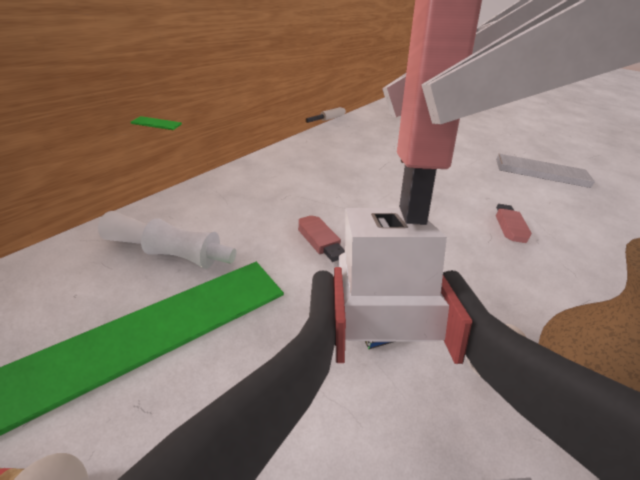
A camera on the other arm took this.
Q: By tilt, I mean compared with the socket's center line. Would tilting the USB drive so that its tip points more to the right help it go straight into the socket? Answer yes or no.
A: yes
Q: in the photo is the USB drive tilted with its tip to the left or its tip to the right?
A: left
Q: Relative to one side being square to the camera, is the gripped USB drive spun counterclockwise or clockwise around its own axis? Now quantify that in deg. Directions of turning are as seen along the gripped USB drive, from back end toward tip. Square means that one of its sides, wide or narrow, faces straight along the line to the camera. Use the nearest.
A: 11° counterclockwise
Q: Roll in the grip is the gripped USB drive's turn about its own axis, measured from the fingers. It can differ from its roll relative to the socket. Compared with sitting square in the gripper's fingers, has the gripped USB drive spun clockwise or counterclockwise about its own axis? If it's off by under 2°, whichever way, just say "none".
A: clockwise
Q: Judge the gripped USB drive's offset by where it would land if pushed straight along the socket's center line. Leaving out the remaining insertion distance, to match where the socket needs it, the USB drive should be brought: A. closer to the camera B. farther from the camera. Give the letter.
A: B
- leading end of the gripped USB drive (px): [412, 215]
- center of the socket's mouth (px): [388, 220]
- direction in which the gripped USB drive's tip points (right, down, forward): [-0.04, 0.92, 0.39]
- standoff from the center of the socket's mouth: 1.9 mm
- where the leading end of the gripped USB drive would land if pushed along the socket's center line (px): [411, 224]
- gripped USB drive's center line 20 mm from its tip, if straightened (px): [419, 120]
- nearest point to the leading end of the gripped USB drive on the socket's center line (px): [388, 212]
